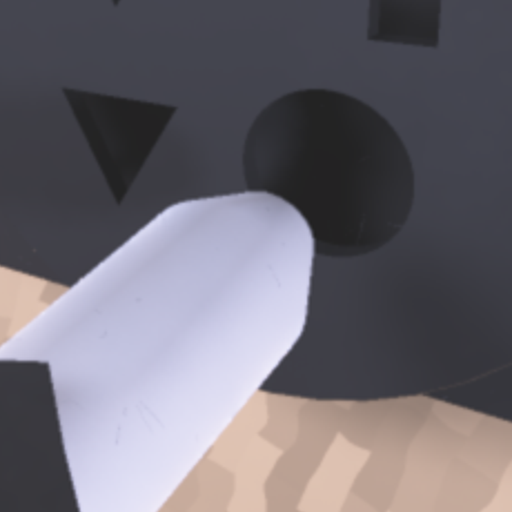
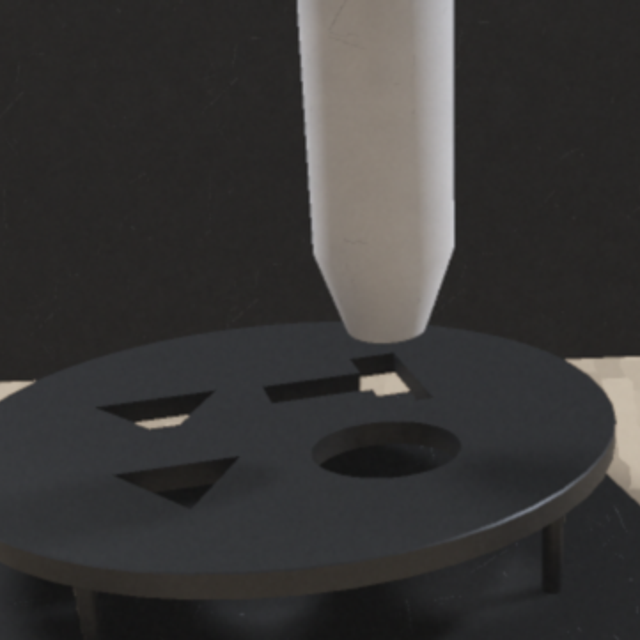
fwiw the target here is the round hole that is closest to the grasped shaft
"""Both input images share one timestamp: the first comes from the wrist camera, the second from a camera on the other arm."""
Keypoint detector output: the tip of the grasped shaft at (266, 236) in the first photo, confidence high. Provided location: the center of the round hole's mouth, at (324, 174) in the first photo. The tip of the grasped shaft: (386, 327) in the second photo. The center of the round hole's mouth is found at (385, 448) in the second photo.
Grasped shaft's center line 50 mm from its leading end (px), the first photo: (121, 381)
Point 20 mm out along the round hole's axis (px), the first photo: (283, 206)
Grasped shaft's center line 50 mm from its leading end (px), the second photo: (378, 94)
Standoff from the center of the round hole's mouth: 29.8 mm
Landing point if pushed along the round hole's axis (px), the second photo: (392, 450)
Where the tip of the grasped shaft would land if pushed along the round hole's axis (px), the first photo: (329, 184)
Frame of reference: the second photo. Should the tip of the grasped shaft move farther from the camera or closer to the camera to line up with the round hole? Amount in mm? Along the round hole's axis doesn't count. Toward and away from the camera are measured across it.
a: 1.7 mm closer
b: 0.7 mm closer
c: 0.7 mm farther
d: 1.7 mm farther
d
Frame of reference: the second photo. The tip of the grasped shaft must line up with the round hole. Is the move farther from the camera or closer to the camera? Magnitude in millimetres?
Farther, 1.7 mm
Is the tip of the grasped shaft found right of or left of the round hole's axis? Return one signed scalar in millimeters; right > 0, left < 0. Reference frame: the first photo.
1.2
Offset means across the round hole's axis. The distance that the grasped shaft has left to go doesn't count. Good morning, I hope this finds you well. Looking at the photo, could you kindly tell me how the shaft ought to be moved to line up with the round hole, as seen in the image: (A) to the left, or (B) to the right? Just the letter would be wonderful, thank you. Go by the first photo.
A
